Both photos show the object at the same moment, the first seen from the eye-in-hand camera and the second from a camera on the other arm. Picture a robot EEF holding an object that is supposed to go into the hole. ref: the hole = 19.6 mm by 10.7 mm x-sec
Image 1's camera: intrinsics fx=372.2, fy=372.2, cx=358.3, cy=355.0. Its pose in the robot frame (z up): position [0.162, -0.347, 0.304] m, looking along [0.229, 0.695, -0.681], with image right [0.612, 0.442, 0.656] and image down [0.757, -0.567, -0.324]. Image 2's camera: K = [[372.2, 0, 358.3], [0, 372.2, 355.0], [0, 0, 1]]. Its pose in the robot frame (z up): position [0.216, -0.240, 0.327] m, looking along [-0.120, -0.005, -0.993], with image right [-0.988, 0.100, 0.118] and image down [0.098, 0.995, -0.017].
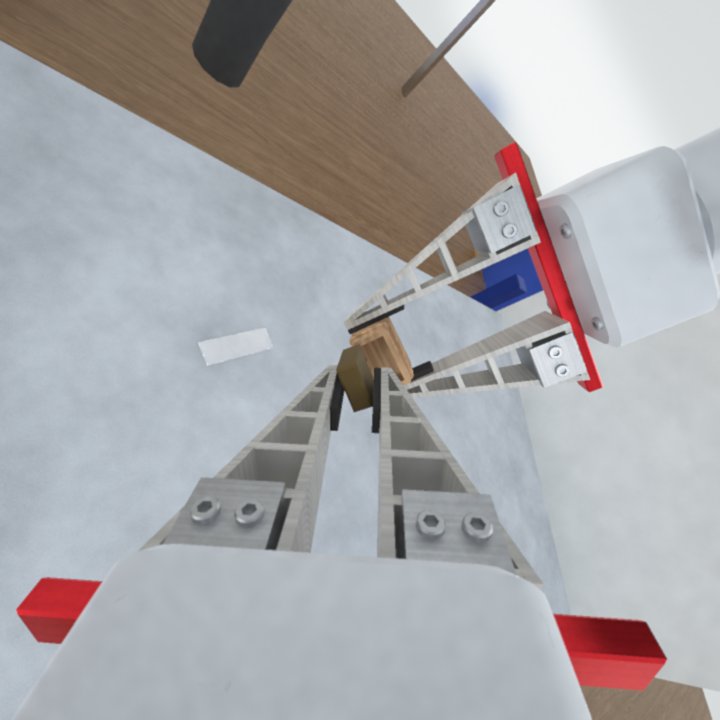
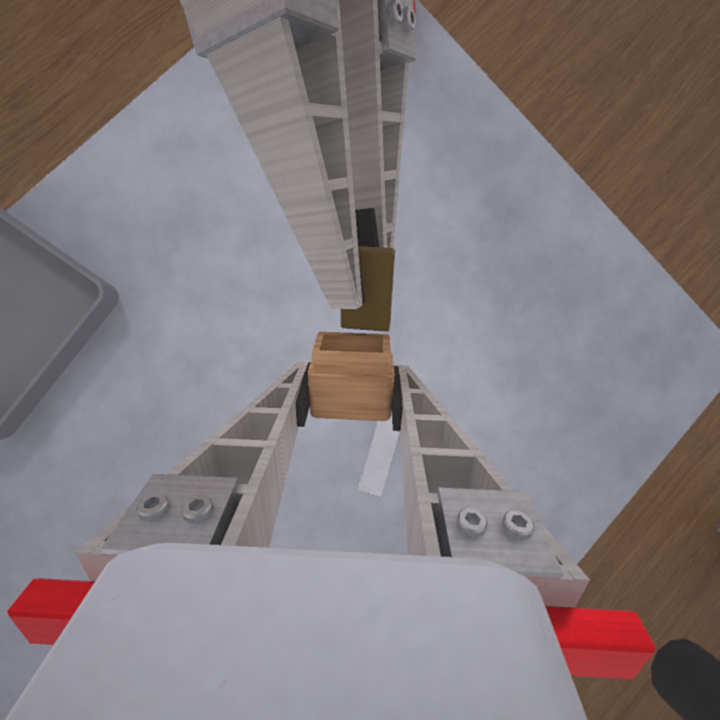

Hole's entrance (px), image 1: [381, 363]
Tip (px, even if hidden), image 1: [358, 364]
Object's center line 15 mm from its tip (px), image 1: [356, 378]
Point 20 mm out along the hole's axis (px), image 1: [380, 381]
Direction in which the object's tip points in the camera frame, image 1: [0.05, -0.28, 0.96]
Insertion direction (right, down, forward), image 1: [0.07, -0.28, 0.96]
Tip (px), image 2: [366, 326]
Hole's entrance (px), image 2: [352, 343]
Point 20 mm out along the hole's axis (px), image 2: [353, 282]
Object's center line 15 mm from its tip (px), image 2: [367, 283]
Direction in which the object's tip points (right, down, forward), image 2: [-0.02, 0.86, 0.51]
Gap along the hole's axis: 2 mm
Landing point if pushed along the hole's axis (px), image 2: [365, 332]
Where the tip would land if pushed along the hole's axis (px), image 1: [359, 362]

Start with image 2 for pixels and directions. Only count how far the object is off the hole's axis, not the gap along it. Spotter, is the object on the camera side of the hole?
No

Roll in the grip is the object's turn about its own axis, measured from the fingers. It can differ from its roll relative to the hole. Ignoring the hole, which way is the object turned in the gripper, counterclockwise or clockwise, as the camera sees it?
It's turned counterclockwise in the gripper.

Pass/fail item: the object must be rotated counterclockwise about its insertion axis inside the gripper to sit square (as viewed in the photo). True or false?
False

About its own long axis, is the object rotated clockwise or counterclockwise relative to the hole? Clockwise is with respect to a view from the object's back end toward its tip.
Clockwise

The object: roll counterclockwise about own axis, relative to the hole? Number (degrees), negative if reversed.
-6
